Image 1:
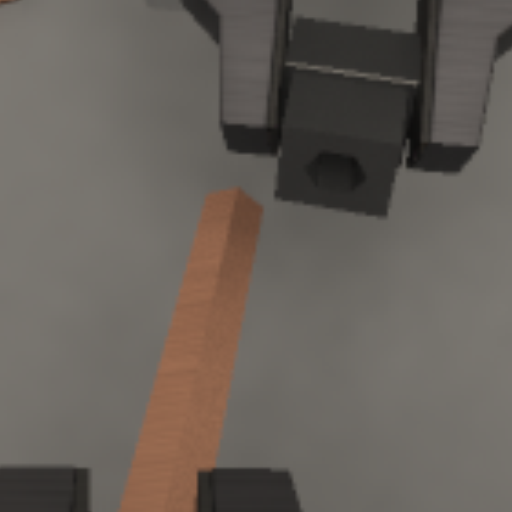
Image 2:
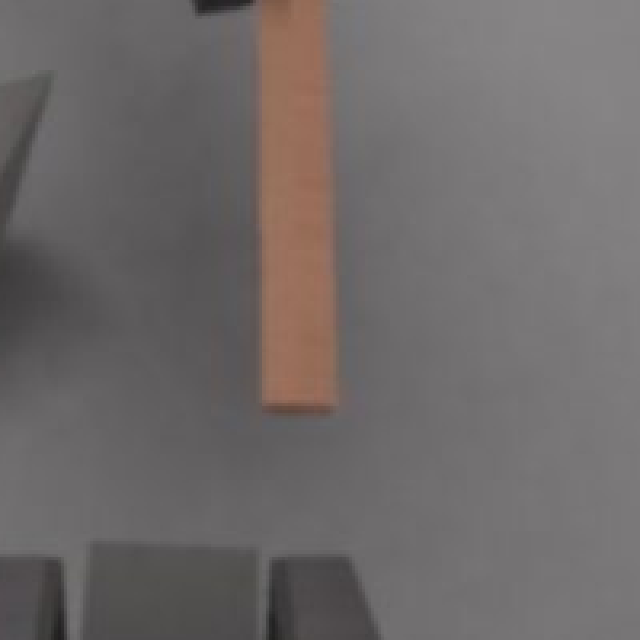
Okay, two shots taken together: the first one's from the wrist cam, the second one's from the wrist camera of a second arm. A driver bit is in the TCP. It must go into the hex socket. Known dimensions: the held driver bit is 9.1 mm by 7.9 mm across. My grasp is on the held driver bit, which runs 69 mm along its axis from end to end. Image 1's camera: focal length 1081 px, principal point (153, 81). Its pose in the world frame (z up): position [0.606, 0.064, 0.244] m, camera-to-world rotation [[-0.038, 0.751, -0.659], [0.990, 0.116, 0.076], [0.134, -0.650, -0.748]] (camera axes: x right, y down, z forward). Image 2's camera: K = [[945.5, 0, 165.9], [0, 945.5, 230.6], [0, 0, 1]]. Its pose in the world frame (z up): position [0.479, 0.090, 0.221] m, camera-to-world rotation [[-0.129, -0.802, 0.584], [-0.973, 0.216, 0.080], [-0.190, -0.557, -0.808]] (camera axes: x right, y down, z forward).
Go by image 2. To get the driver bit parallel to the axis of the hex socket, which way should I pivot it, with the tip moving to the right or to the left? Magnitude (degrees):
Left, 1.4°
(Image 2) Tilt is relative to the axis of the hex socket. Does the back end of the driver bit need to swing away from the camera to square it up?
Yes
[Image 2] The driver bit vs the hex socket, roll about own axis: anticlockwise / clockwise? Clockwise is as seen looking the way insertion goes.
Anticlockwise
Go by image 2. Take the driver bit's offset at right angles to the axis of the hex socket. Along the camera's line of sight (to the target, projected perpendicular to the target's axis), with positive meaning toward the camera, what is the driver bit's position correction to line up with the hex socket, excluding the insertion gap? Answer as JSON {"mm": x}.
{"mm": -4.7}
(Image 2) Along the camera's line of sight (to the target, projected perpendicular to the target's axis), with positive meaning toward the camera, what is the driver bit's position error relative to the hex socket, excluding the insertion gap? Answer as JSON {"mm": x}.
{"mm": 4.7}
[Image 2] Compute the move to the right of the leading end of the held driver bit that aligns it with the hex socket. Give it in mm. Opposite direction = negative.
-13.1
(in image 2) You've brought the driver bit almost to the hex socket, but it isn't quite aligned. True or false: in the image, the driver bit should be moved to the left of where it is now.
True
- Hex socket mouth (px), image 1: (335, 173)
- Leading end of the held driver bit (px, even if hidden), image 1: (232, 212)
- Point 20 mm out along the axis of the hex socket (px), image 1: (319, 279)
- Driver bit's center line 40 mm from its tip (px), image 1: (183, 424)
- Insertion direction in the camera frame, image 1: [0.23, -0.65, 0.72]
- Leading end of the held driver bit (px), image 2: (300, 412)
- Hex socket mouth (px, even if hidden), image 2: (176, 559)
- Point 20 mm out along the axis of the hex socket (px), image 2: (185, 382)
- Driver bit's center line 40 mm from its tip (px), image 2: (294, 76)
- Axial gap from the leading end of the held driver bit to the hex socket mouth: 15.3 mm
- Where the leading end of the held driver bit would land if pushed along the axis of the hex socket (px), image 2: (301, 557)
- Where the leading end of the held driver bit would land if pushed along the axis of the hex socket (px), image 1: (250, 134)
